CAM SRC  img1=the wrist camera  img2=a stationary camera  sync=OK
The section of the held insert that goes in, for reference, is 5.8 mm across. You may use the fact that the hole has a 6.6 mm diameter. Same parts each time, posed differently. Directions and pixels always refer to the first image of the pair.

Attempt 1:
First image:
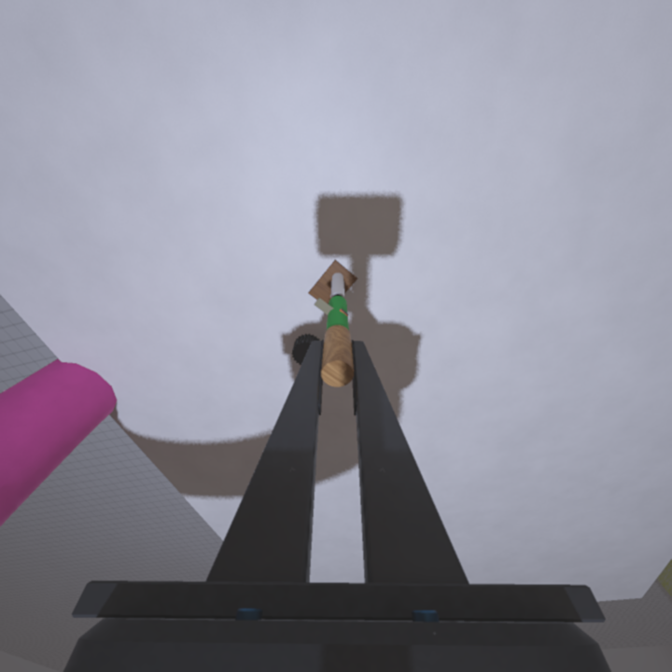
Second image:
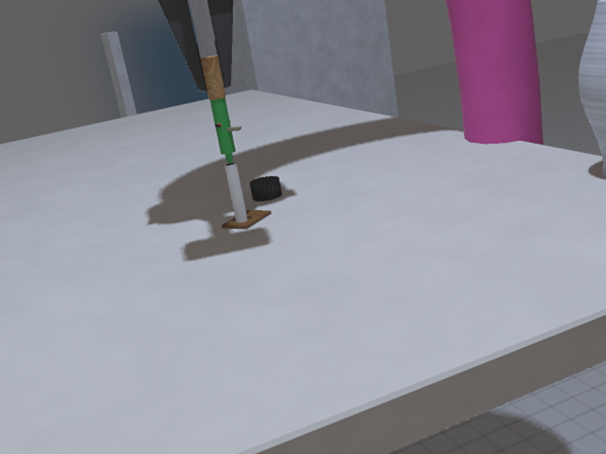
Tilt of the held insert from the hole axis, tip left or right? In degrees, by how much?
0 deg

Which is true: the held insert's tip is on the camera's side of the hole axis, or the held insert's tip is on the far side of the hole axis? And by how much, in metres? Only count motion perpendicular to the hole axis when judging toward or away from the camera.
0.0000 m

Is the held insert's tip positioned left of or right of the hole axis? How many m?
0.0000 m
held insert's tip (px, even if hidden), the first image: (337, 299)
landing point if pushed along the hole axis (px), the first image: (337, 299)

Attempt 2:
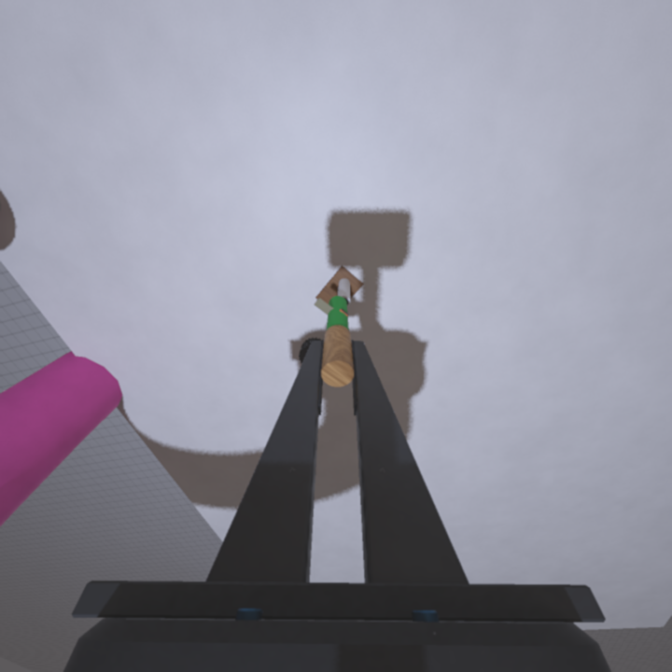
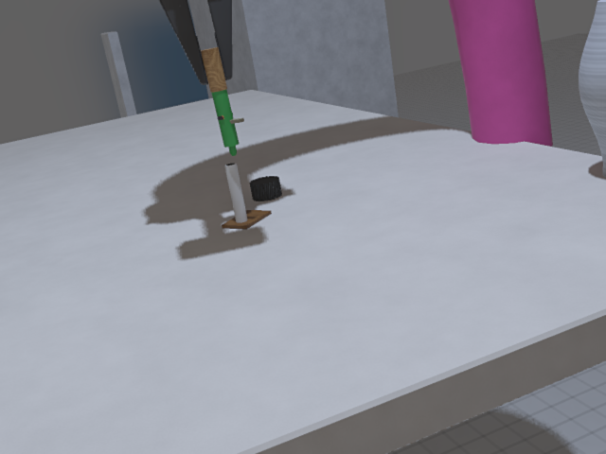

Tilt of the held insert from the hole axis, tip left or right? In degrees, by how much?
left, 2 deg

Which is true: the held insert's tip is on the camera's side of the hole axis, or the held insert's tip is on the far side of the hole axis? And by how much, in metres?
camera's side, 0.0042 m

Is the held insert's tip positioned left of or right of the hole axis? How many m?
left, 0.0042 m
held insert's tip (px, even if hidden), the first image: (337, 299)
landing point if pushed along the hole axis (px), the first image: (338, 296)

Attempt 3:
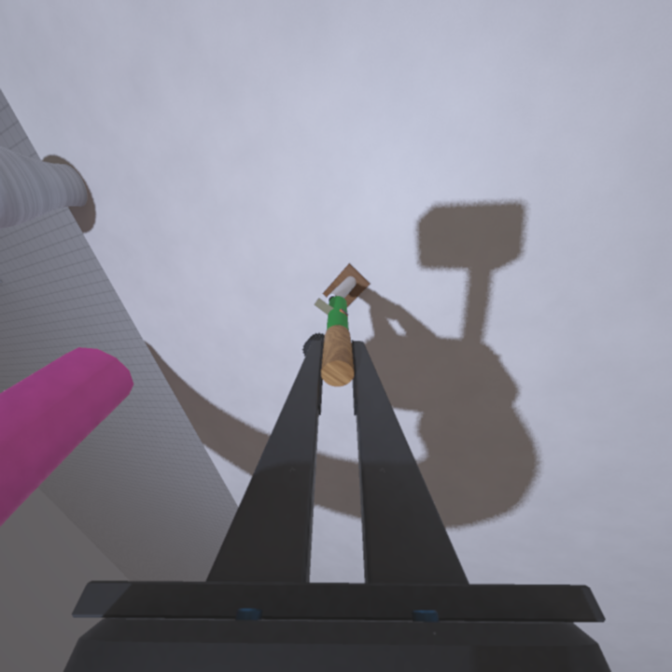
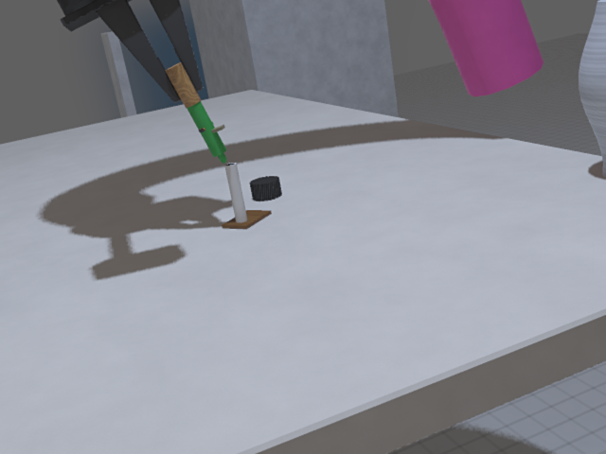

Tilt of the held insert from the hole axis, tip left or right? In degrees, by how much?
left, 17 deg

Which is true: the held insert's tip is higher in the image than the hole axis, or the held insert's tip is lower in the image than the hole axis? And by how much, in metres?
higher, 0.0021 m

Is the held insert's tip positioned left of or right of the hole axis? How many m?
right, 0.0041 m
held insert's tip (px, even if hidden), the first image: (337, 299)
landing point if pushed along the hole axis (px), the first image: (338, 298)
